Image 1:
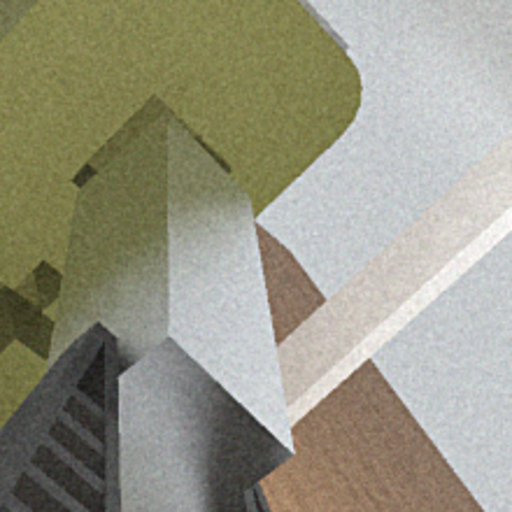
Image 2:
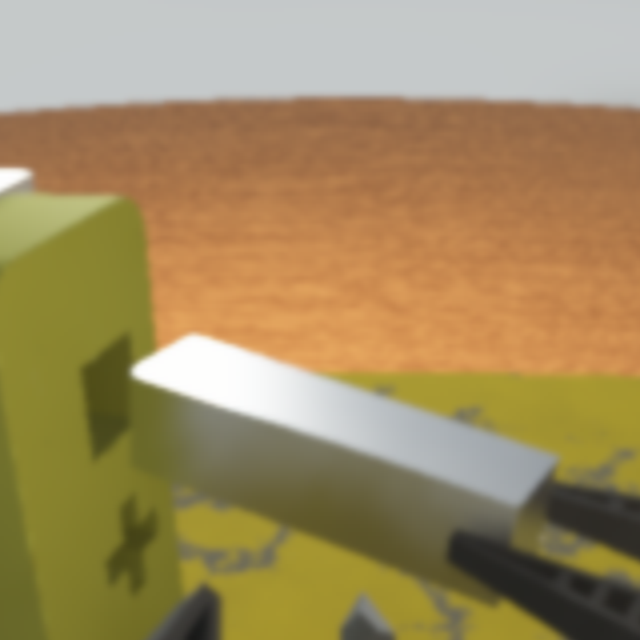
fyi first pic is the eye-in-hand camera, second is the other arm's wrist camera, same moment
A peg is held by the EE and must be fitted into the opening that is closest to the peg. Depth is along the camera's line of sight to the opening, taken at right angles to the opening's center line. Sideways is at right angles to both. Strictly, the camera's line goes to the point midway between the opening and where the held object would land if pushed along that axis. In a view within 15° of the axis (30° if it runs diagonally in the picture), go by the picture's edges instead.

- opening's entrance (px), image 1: [153, 176]
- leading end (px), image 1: [163, 193]
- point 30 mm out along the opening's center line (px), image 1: [188, 249]
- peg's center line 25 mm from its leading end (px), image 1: [163, 253]
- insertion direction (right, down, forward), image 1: [-0.20, -0.50, 0.84]
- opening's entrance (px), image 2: [113, 395]
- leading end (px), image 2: [161, 401]
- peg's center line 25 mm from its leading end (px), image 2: [266, 437]
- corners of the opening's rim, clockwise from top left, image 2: [81, 369], [132, 329], [142, 419], [95, 463]
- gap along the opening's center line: 12 mm
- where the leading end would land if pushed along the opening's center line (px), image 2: [108, 394]
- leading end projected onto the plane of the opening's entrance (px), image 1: [150, 166]

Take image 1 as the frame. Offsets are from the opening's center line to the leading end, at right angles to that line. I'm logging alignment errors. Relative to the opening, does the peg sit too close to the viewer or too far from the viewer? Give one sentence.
It sits too close to the viewer.

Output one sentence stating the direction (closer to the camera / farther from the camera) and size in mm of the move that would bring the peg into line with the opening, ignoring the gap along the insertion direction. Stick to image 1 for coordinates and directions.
Move it 2 mm farther from the camera.

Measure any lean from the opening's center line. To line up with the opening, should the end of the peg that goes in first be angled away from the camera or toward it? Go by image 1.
toward

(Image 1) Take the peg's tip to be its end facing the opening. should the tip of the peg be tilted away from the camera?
no

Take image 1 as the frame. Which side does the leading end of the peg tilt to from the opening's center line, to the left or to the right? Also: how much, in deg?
9° right

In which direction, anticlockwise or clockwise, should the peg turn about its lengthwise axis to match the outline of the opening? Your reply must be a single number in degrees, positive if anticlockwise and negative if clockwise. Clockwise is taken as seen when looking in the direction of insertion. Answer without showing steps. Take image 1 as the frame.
+1

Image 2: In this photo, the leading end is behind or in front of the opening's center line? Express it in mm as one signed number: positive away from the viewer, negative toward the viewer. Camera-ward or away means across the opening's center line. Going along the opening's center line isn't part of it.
-2
